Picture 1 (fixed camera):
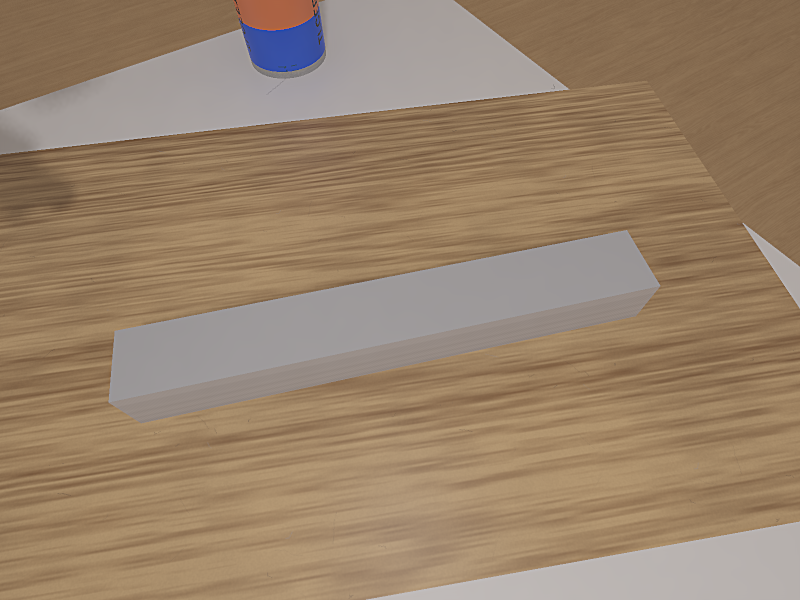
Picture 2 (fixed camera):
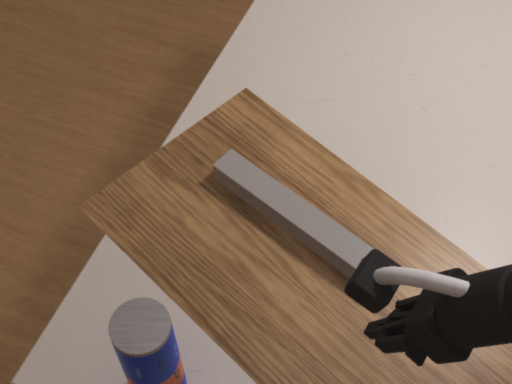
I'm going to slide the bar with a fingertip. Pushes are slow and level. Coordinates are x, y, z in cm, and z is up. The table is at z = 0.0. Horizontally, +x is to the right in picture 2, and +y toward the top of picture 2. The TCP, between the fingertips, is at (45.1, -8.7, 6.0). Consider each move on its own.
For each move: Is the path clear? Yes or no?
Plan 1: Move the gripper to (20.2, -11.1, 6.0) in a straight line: No
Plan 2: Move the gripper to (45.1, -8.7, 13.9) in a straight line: Yes
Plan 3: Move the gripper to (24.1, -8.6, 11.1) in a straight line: No
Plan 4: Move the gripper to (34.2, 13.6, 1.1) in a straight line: No
